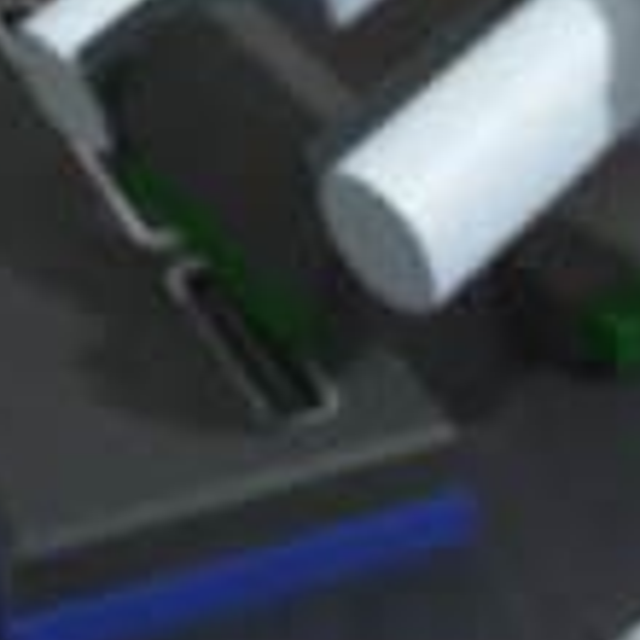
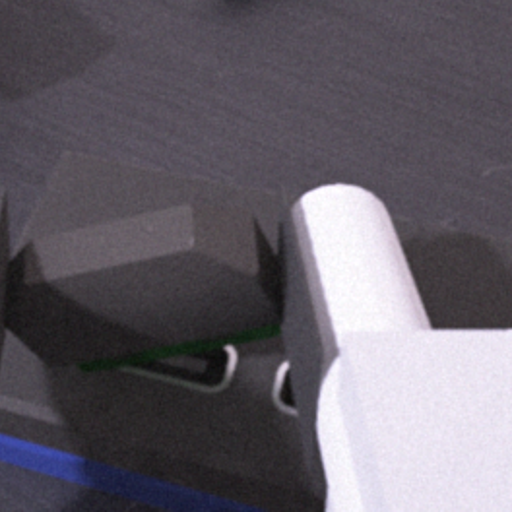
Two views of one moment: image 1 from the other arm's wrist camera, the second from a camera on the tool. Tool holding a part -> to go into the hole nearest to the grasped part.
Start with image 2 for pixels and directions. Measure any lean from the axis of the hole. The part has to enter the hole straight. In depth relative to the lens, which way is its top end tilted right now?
Toward the lens
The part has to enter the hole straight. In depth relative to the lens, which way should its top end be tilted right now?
Away from the lens
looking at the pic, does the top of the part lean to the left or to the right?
left
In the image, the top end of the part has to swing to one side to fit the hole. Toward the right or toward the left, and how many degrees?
Toward the right, 17°
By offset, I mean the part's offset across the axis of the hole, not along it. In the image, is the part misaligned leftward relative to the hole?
No
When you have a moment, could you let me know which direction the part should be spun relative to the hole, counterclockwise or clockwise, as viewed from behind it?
Clockwise
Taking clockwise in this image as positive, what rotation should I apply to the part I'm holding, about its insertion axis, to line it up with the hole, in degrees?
+19°
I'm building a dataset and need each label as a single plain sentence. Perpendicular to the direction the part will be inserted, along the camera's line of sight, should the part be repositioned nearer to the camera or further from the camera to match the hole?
It should be repositioned further from the camera.
